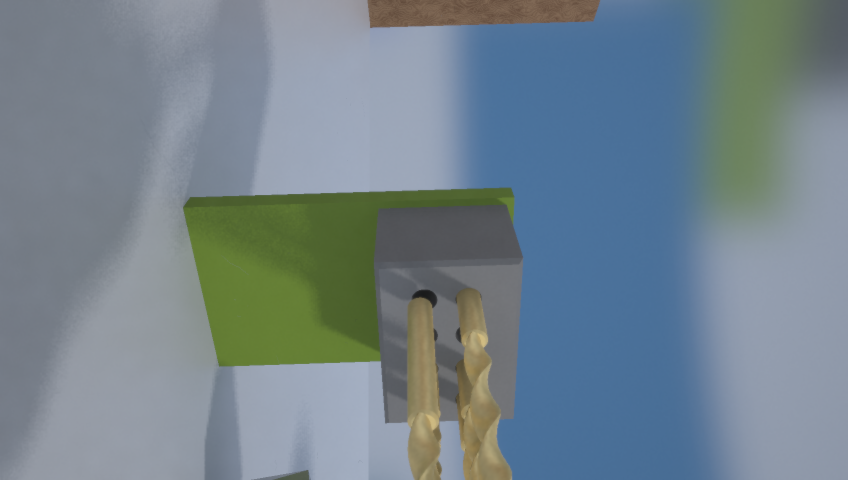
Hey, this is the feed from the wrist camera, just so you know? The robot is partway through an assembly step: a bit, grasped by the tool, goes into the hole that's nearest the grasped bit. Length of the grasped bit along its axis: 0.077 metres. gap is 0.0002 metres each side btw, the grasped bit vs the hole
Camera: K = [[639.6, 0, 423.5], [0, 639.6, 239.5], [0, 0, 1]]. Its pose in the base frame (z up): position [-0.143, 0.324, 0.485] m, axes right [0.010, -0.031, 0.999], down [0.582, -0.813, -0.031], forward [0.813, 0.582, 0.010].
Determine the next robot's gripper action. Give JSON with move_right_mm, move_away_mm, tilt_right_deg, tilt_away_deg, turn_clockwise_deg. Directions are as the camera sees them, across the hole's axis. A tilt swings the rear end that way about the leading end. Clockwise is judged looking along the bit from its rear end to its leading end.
{"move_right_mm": 1.0, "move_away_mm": 0.8, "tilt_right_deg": 0, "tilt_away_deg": 0, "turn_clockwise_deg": 0}

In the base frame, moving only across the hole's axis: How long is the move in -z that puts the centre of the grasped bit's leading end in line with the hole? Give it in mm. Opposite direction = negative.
-1.1

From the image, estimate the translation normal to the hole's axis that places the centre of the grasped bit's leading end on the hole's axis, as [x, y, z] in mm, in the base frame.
[0.7, -0.4, 1.1]

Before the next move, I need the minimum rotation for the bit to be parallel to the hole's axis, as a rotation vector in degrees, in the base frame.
[0, 0, 0]
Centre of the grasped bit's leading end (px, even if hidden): (419, 306)
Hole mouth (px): (424, 300)
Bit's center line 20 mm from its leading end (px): (421, 367)
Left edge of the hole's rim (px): (411, 300)
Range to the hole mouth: 14.3 cm
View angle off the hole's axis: 34 deg
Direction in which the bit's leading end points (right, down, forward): [-0.02, -0.48, 0.88]

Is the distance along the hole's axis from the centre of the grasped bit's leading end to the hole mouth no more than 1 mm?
No
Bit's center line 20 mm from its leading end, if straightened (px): (421, 367)
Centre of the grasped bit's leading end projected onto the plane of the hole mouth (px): (419, 297)
